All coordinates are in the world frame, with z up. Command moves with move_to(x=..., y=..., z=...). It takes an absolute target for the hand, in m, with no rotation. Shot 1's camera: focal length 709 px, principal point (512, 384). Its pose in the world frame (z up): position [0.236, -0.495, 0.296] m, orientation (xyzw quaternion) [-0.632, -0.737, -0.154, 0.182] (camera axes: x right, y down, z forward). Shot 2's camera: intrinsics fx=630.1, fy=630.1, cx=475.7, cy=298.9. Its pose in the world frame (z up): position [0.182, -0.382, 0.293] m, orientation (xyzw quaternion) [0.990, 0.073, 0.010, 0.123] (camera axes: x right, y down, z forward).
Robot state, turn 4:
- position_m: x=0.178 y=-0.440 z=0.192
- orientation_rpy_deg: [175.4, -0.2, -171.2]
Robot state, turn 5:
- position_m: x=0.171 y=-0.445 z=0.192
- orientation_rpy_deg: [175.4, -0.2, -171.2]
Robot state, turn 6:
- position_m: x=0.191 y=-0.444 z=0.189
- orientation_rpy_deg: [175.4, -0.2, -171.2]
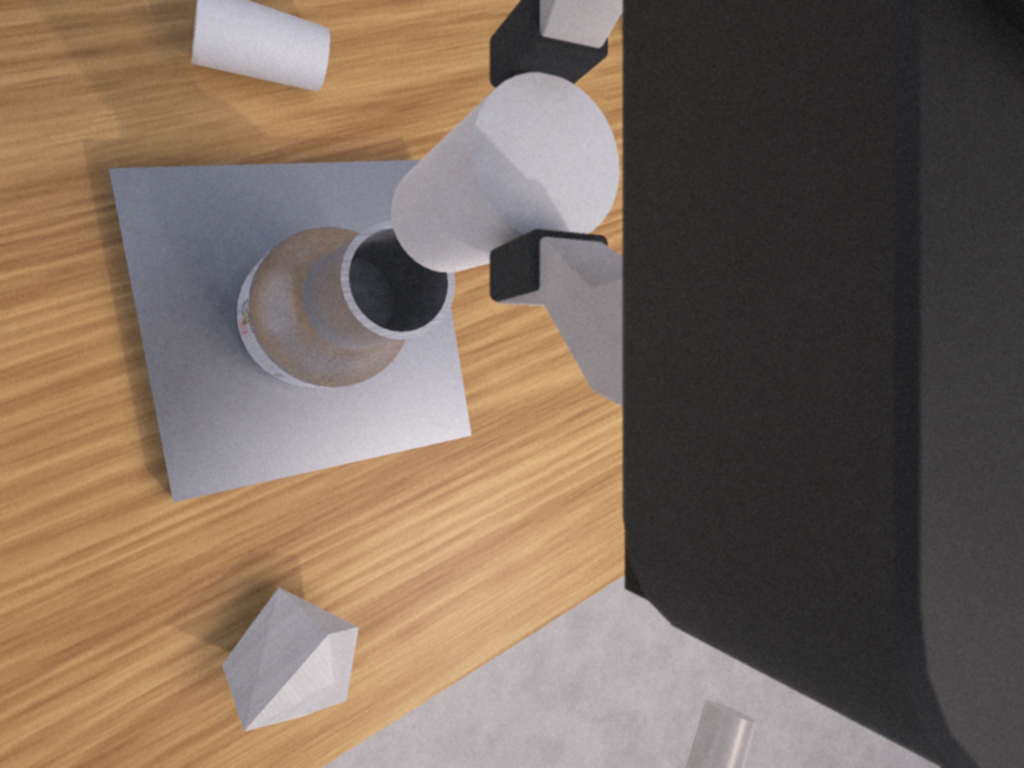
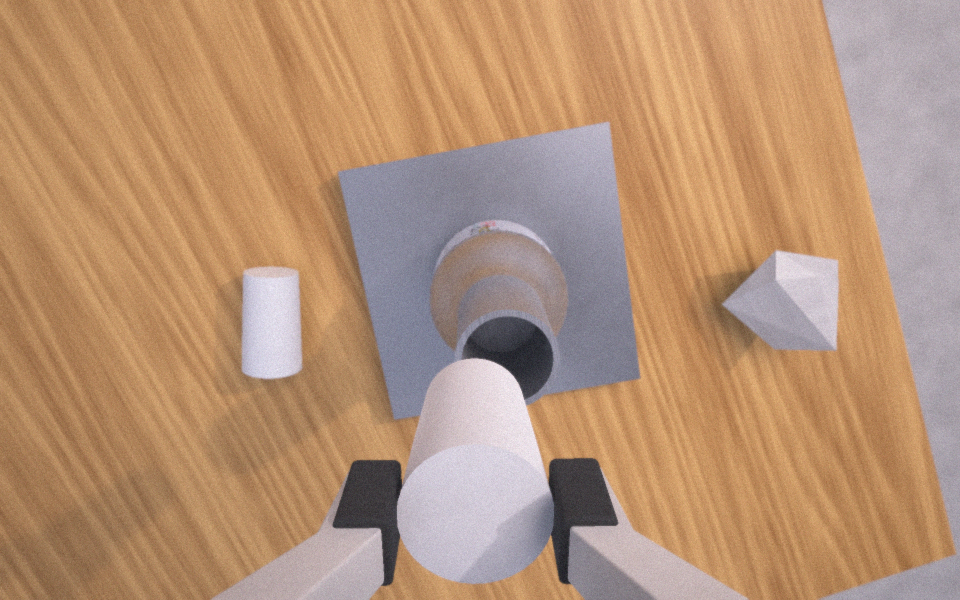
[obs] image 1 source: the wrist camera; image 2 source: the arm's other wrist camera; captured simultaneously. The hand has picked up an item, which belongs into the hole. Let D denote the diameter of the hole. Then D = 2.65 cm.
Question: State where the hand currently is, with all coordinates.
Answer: x=0.191 y=-0.444 z=0.189
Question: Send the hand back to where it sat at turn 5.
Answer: move_to(x=0.171, y=-0.445, z=0.192)
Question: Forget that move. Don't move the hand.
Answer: move_to(x=0.191, y=-0.444, z=0.189)
